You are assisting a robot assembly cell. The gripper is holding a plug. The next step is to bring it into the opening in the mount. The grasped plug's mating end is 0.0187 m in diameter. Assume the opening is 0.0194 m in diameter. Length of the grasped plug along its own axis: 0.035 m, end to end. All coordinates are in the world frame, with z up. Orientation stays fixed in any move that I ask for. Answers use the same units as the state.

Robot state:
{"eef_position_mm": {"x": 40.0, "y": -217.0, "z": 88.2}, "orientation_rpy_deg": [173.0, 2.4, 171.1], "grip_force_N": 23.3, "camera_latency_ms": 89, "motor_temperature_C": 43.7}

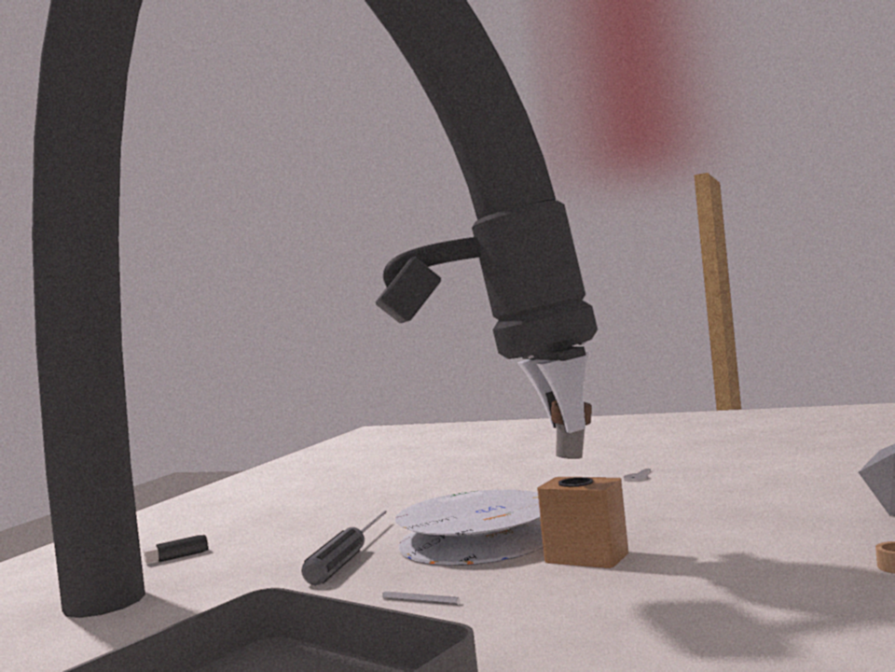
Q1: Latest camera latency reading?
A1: 89 ms
